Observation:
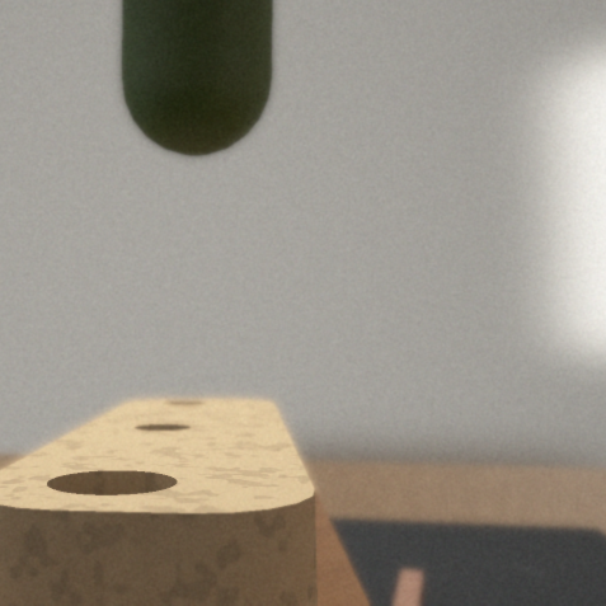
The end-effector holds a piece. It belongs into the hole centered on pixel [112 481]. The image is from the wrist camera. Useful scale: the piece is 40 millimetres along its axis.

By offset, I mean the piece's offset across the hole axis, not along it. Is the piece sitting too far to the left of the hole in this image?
No

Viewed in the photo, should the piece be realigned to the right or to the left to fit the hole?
Left

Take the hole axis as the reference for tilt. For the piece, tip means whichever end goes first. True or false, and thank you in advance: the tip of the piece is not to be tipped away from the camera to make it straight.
True

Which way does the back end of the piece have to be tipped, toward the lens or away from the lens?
Away from the lens

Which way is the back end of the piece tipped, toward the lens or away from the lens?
Toward the lens

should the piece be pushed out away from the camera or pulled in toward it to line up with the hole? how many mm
pushed out away from the camera, 15.4 mm

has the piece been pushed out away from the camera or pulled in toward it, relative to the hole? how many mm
pulled in toward the camera, 15.4 mm
